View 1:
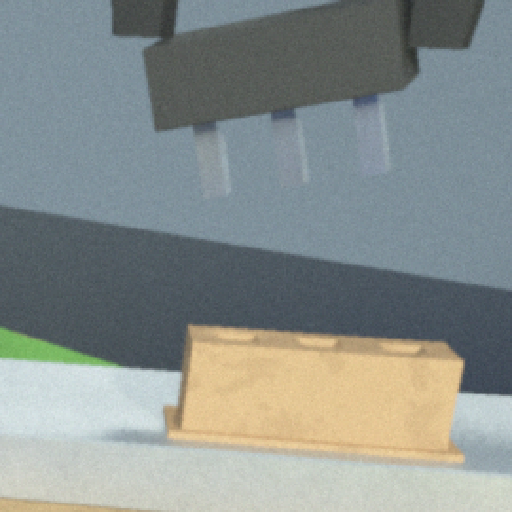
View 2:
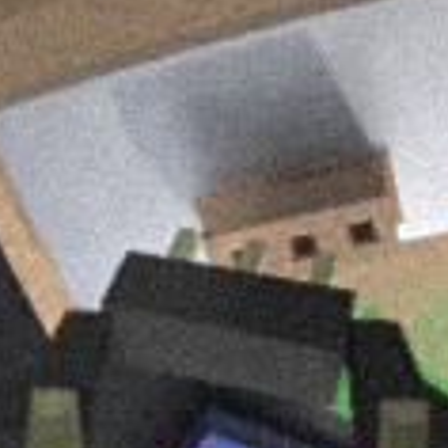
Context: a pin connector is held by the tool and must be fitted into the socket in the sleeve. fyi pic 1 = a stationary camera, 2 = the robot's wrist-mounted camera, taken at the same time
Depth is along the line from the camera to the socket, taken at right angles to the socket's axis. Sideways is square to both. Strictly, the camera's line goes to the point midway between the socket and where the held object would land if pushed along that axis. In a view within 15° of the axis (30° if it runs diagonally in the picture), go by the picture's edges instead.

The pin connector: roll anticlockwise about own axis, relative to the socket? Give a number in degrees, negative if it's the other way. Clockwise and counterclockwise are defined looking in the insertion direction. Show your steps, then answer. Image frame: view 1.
Across its leading end, its midline runs from [206, 196] to [388, 170]
Matched to the socket, that would run from [204, 202] to [388, 164]
So it's rolled about 18° clockwise
=> -18
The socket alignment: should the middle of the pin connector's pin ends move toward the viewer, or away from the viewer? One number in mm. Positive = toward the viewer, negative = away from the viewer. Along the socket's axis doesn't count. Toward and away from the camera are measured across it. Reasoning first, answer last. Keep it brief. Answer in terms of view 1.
View 1: leading end at [294, 183], socket at [319, 342]
View 2: leading end at [257, 247], socket at [303, 246]
Let g be the gap along the axis, d the offset away from view 1's camera, and s the offset to the right in view 1
s ≈ -7.0 mm
In view 1 it looks 24.3 mm out along the axis: 0.98 g + 0.18 d = 24.3
In view 2 it looks -0.5 mm out along the axis: 0.55 g - 0.83 d - 0.04 s = -0.5
Solving: g = 22.0 mm, d = 15.5 mm
=> 15.5
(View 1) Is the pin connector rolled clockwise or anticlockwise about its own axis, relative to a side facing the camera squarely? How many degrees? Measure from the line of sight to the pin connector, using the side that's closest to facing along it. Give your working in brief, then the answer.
Across its leading end, its midline runs from [206, 196] to [388, 170]
Square to the camera, that would run from [203, 200] to [389, 166]
So it's rolled about 13° clockwise
=> clockwise, 13 degrees
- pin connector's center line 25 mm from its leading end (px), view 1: [274, 22]
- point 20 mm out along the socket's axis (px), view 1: [340, 209]
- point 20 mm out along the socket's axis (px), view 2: [308, 307]
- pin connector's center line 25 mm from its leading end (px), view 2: [219, 353]
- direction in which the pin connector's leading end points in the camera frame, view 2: [0.30, -0.74, 0.60]
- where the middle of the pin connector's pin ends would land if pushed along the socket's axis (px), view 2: [256, 184]
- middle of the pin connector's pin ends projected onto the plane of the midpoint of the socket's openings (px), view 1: [275, 320]
